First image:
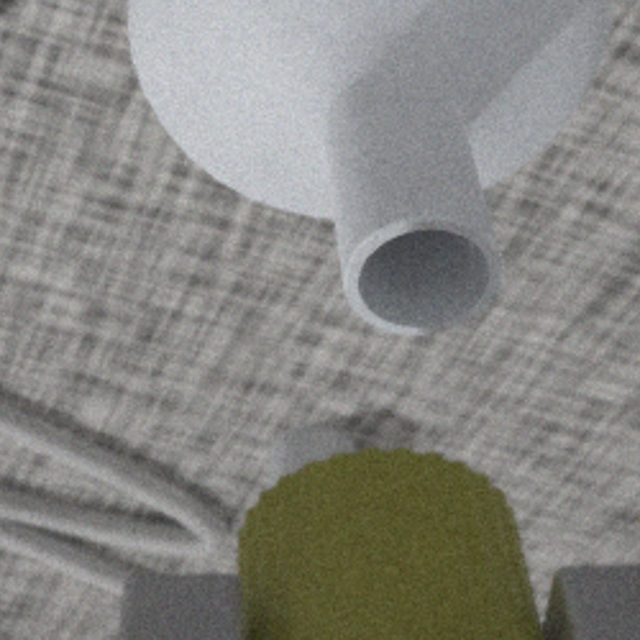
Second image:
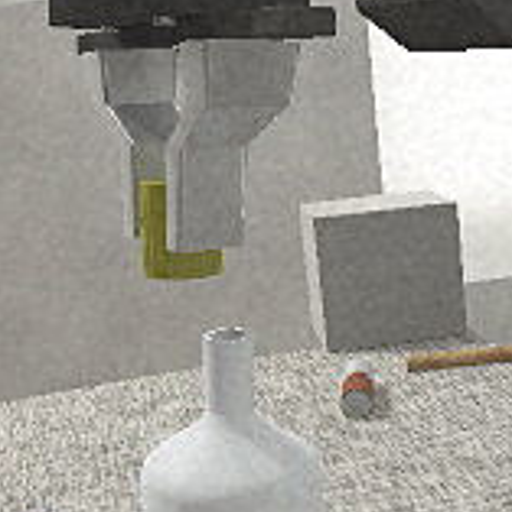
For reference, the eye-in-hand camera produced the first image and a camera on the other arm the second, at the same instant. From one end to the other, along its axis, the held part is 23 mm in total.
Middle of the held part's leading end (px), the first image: (376, 541)
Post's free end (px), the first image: (423, 279)
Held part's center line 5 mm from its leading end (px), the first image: (384, 604)
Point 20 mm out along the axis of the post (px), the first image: (468, 492)
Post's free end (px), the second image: (228, 334)
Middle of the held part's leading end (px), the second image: (183, 272)
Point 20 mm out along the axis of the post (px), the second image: (226, 257)
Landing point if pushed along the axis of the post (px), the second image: (185, 335)
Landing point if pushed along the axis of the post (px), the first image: (352, 369)
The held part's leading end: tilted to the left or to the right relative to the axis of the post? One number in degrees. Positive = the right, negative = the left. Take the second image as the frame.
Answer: 0
